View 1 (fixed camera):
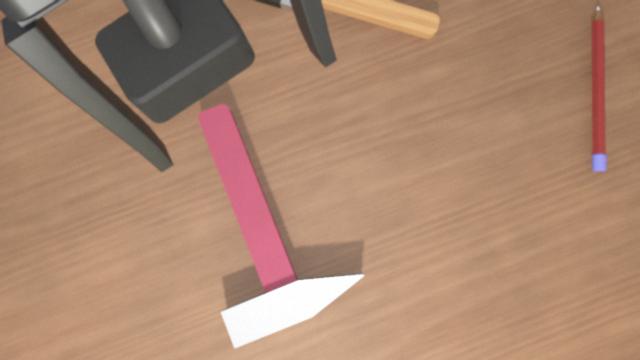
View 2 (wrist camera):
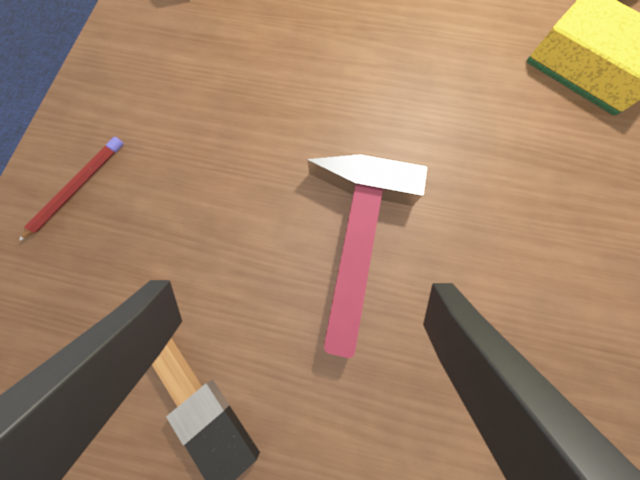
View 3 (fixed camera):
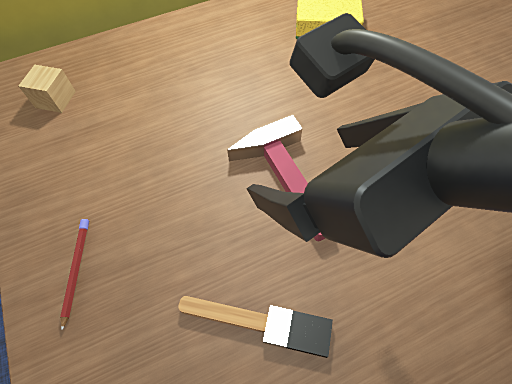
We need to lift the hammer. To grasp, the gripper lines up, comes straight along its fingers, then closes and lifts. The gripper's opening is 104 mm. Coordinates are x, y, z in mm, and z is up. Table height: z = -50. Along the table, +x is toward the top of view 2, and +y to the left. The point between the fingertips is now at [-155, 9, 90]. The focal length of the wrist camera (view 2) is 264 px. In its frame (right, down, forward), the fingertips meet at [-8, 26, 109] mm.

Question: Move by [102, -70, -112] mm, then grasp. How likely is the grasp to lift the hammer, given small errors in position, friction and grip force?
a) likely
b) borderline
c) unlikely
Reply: b
